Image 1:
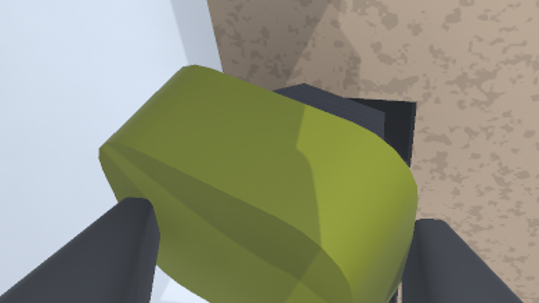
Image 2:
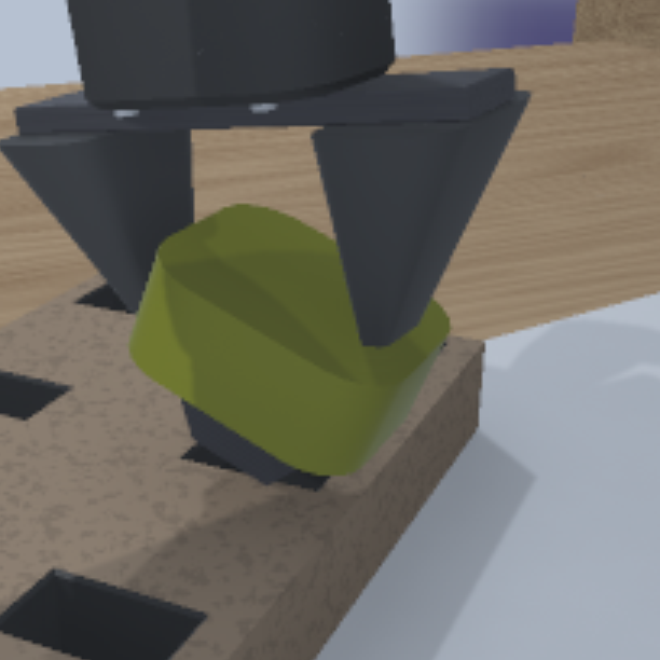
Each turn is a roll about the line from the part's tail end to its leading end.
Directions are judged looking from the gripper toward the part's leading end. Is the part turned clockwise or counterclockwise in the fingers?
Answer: counterclockwise

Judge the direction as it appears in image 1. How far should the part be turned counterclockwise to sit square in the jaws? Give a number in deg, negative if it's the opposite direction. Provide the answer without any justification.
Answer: -8.3
